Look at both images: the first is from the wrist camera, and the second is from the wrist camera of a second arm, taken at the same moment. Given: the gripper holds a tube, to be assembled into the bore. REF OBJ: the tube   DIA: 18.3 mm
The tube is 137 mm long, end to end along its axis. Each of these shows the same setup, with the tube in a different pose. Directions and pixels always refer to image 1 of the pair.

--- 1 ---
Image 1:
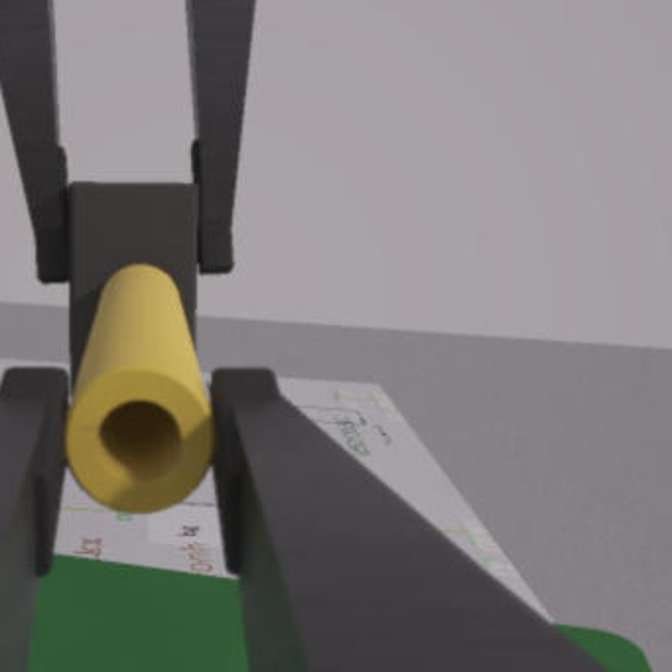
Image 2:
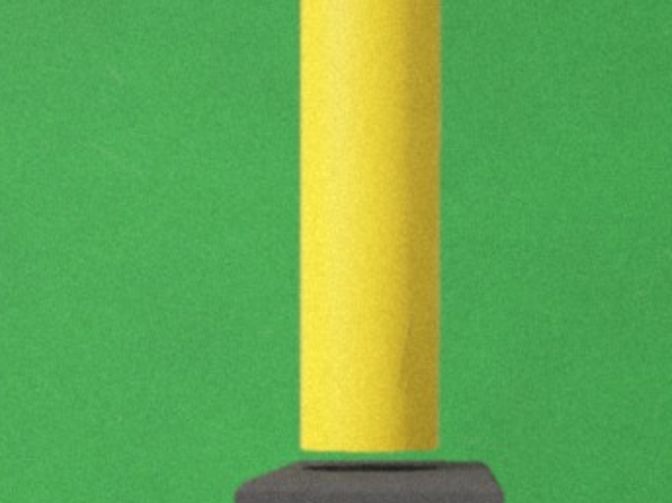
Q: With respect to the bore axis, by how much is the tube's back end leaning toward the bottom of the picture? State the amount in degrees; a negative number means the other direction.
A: 0.0
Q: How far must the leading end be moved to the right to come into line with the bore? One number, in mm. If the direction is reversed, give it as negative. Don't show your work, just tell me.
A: 0
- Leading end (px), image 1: (140, 303)
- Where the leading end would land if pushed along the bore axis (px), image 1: (140, 302)
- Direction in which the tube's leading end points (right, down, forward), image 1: [-0.05, -0.12, 0.99]

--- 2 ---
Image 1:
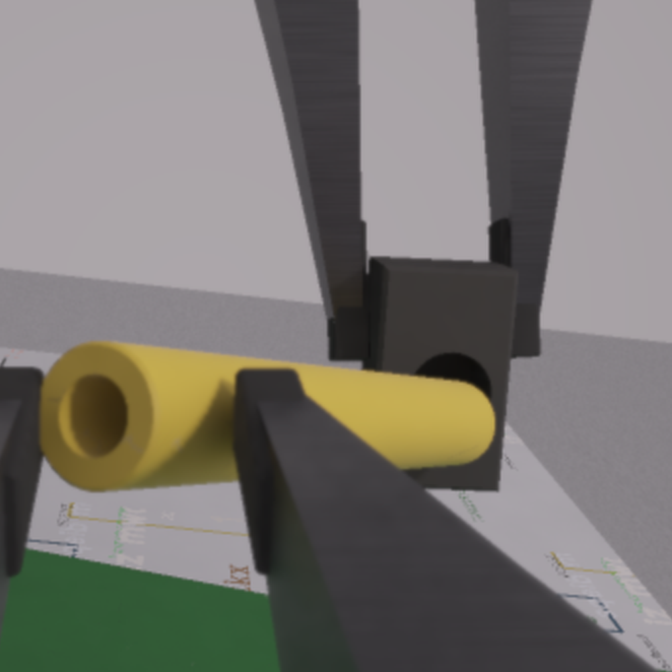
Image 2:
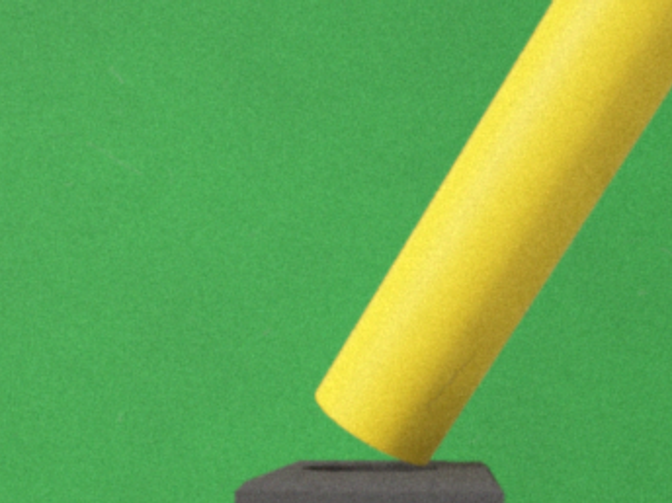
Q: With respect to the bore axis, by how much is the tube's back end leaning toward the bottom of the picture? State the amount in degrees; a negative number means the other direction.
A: -12.4
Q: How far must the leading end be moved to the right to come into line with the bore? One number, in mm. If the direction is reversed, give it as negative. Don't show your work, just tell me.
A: 0
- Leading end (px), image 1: (453, 422)
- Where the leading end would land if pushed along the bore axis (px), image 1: (448, 417)
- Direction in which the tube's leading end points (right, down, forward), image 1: [0.50, 0.09, 0.86]
